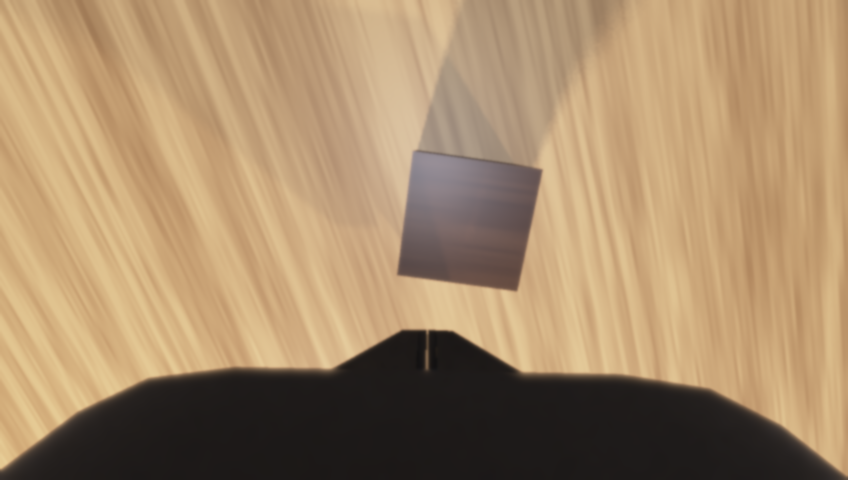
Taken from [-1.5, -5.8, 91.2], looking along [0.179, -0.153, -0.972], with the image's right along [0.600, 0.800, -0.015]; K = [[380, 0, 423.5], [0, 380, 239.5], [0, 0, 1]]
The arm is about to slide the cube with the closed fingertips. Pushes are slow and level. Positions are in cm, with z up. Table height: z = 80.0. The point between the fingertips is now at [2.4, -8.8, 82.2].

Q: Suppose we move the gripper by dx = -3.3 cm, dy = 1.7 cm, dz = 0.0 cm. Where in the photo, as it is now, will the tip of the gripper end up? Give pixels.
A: [402, 200]

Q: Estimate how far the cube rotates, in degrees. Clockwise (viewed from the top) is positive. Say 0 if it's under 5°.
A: 35

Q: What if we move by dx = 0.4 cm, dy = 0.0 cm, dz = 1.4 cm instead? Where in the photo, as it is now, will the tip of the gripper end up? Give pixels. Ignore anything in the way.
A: [438, 384]

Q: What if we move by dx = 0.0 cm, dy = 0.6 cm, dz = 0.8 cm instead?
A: [445, 345]
